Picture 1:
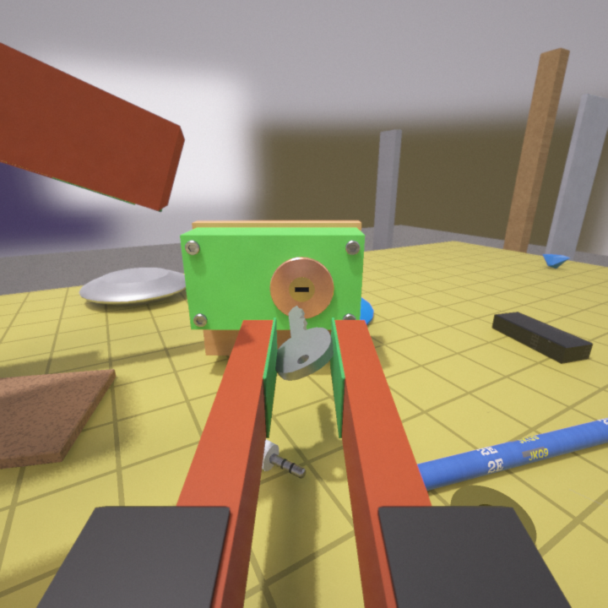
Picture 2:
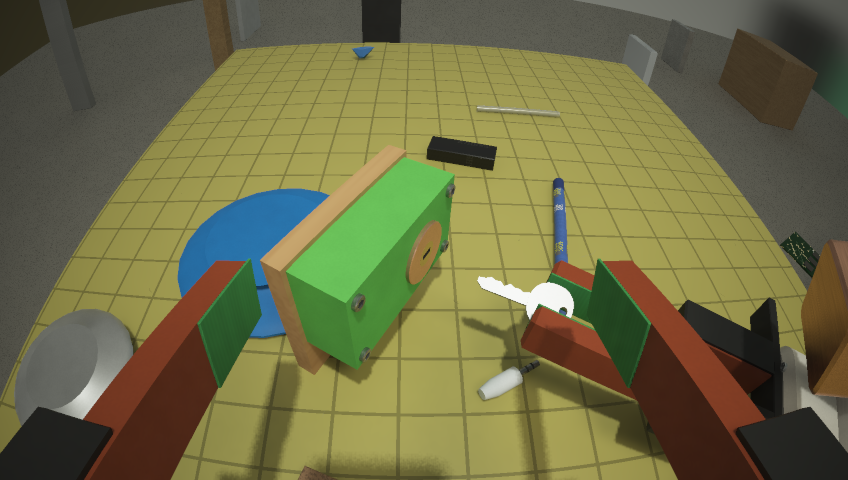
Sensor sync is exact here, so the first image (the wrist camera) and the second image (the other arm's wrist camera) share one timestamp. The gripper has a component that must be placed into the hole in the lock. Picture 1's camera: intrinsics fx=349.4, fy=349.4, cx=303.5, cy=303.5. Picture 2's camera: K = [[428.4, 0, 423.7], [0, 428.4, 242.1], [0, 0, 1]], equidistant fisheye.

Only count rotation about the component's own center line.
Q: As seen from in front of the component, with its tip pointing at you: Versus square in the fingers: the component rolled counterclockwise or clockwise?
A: clockwise
